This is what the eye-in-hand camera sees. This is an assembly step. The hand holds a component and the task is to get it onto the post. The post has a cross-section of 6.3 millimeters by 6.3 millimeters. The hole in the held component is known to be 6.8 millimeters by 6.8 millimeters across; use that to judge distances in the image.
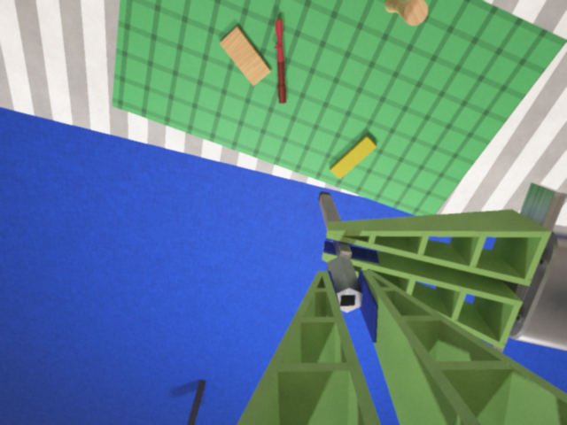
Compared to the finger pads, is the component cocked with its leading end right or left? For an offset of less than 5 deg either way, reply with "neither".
neither
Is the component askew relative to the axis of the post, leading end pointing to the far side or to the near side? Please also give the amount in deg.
near side, 12 deg
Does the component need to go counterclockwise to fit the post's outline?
No
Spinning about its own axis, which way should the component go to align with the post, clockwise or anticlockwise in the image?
It should go clockwise.
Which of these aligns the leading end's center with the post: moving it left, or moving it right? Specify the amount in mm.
right, 4.7 mm
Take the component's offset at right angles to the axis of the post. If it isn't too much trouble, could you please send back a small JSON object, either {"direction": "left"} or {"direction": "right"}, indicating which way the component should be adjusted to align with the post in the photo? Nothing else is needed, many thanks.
{"direction": "right"}
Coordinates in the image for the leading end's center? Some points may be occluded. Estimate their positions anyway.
(338, 267)
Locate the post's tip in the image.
(345, 257)
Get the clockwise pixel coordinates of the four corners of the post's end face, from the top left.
(341, 252), (351, 254), (349, 262), (339, 261)
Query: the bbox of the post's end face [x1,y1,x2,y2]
[339, 252, 351, 262]
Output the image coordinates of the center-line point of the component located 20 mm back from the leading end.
(346, 294)
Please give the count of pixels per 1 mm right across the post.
1.9
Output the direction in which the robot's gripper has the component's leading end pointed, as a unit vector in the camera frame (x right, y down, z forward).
[-0.03, -0.48, 0.88]
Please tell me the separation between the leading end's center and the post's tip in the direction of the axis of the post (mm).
11.8 mm
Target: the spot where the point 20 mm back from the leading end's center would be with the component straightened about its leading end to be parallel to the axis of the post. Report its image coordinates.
(344, 287)
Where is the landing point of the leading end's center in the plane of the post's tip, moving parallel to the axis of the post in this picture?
(336, 257)
